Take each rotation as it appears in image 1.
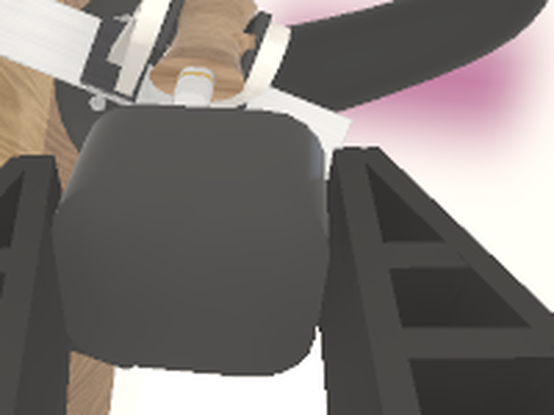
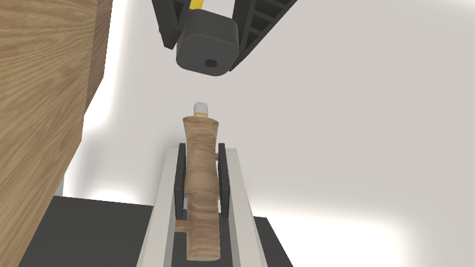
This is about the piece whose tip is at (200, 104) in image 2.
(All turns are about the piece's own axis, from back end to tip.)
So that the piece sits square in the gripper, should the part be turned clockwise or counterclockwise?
clockwise
